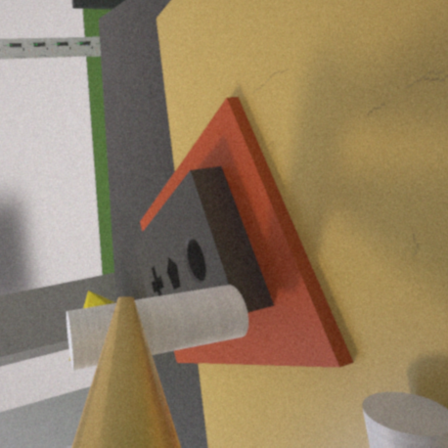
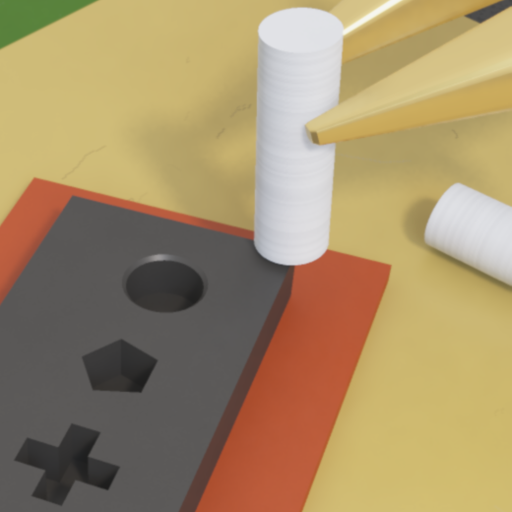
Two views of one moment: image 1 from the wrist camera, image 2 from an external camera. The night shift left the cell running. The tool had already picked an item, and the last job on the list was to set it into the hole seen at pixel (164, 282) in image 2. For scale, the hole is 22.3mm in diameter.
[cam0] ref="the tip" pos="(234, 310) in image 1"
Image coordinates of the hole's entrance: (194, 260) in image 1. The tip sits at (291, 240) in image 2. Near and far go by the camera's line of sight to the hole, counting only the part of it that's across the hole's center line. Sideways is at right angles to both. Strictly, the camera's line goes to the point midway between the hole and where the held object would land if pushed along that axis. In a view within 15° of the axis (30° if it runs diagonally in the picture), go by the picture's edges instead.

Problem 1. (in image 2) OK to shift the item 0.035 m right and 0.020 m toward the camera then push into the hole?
Not yet. That move goes the wrong way. Swing the item's rear end 4 deg right, pivoting on its tip. Move the item 0.035 m left and 0.020 m toward the camera. Then guide it straight in.
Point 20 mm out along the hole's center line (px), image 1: (159, 267)
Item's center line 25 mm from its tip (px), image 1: (180, 320)
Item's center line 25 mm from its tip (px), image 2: (294, 172)
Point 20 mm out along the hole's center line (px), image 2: (167, 229)
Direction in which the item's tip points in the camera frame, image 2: [0.10, 0.72, 0.69]
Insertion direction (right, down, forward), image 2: [0.04, 0.71, 0.71]
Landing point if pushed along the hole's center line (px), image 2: (290, 246)
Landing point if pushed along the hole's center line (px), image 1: (238, 309)
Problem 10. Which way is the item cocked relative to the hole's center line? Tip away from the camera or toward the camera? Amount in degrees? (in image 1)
1 deg toward
